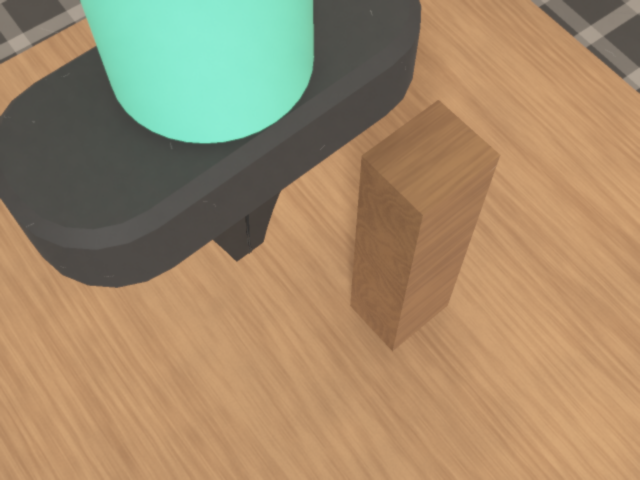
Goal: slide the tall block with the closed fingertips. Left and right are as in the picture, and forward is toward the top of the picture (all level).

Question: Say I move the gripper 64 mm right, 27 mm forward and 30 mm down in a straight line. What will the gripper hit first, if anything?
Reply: The tall block
